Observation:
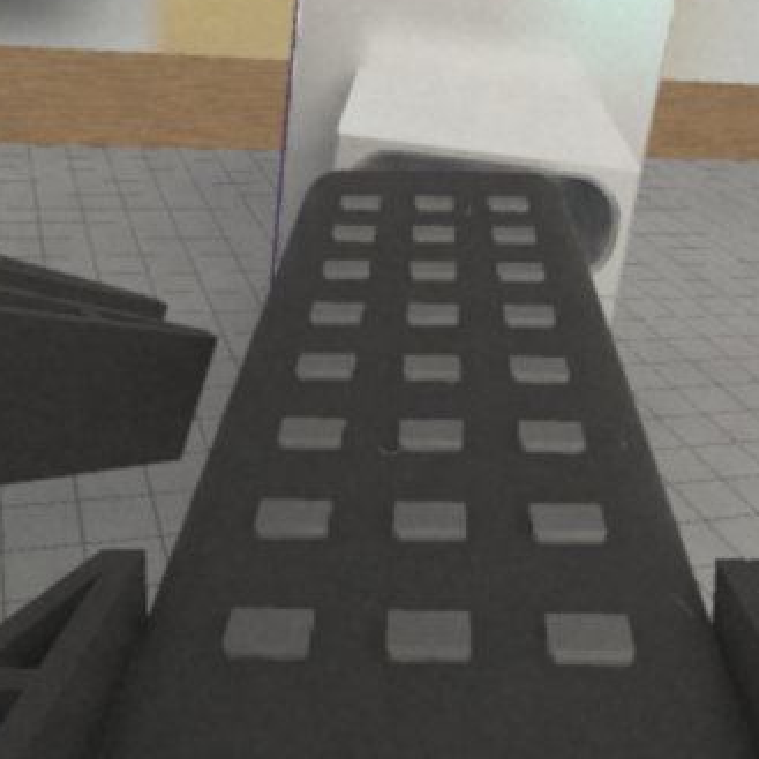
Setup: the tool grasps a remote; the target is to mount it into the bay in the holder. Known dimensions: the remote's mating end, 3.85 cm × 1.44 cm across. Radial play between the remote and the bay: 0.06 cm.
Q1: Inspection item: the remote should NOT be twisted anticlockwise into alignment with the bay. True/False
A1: True

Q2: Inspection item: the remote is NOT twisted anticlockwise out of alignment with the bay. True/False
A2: False
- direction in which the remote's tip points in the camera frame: [0.02, -0.33, 0.94]
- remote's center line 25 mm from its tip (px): [433, 279]
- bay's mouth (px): [479, 217]

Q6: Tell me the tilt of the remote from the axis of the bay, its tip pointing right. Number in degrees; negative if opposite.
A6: 0

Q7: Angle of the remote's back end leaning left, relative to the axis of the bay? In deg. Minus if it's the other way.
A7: 0
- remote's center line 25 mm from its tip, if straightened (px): [433, 279]
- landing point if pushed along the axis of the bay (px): [434, 212]

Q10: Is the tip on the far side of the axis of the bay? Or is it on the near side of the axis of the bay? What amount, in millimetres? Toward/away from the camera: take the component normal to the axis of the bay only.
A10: 1.1 mm to the near side

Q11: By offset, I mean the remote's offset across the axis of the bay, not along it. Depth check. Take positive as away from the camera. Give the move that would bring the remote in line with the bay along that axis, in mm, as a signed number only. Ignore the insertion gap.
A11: +1.1
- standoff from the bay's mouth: 1.8 mm
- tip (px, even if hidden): [434, 216]
